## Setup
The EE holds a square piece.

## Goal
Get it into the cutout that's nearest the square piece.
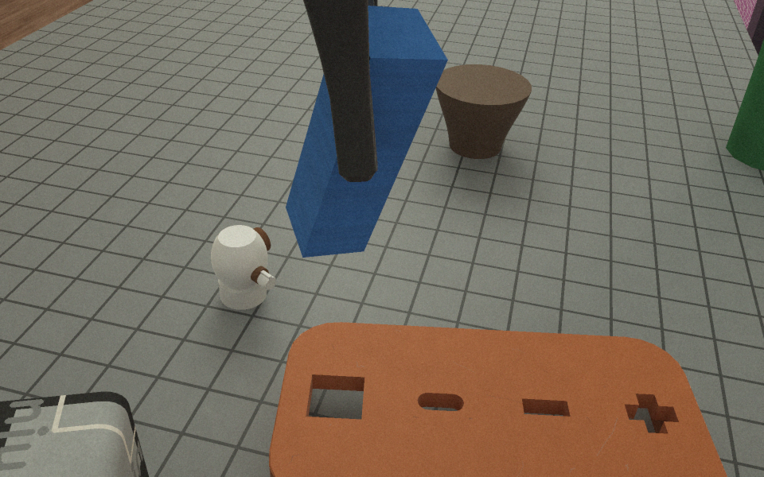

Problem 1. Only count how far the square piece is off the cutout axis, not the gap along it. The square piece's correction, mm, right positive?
3 mm
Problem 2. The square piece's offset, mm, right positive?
-3 mm
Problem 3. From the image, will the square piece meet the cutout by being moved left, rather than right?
No
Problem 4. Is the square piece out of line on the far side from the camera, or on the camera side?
On the far side from the camera, 1 mm.
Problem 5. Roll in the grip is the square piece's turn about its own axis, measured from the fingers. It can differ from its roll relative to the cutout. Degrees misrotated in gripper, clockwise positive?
-26°
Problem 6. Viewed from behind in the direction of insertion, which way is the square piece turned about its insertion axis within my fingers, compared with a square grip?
Anticlockwise
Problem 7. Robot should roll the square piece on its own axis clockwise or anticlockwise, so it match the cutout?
clockwise
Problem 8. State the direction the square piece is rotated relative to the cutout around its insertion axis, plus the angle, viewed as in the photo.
counterclockwise, 24°
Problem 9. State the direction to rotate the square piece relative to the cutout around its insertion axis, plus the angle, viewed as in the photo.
clockwise, 24°
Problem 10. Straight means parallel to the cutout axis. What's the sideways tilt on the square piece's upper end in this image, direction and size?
Right, 14°
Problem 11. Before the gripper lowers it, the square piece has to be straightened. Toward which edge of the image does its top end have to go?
Left
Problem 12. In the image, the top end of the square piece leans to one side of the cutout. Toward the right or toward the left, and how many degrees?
Toward the right, 14°
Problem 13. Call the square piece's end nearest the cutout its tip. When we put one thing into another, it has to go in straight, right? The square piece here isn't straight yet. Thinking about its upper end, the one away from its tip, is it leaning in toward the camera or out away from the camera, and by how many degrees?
In toward the camera, 13 degrees.
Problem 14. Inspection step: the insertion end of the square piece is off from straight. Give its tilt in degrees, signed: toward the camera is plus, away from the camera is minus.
-13°
